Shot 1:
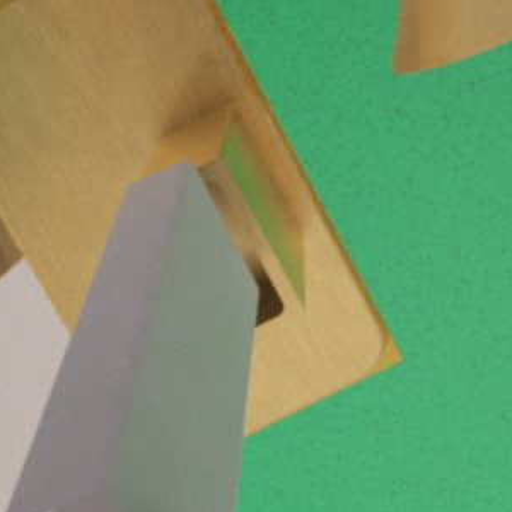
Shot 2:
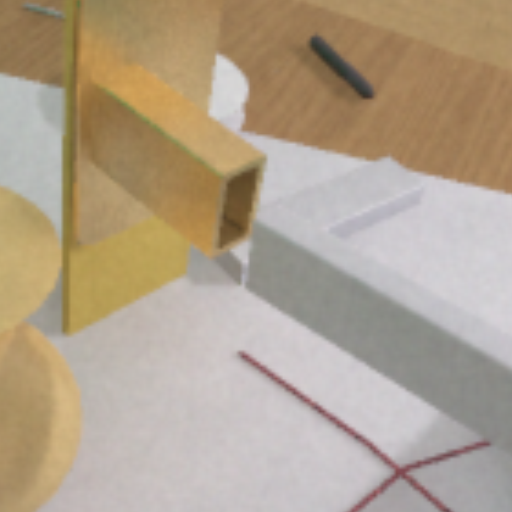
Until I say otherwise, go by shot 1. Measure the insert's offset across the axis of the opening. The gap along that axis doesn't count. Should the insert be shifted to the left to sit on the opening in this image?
No
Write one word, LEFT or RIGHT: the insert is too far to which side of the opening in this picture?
LEFT
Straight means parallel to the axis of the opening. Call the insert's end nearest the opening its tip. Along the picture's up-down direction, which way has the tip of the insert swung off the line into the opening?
Upward
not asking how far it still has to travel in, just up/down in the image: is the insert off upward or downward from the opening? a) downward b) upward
b
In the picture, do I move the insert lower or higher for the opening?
Move it lower in the picture.
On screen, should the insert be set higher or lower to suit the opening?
lower
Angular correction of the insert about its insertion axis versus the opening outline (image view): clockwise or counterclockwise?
counterclockwise
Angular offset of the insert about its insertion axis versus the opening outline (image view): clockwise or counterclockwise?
clockwise
